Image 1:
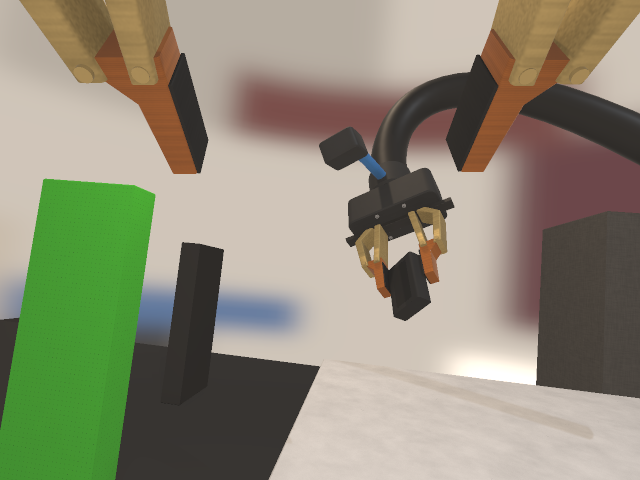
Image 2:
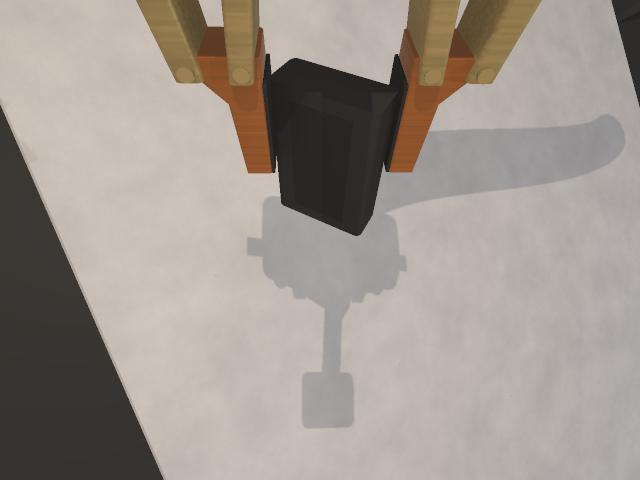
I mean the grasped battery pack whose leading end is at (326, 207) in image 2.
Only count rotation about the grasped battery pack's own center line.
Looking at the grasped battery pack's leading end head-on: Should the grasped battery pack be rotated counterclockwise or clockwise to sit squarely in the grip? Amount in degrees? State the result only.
clockwise, 30.3 degrees
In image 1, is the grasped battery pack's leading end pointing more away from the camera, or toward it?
toward
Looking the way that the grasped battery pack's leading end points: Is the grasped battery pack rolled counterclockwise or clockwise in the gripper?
clockwise
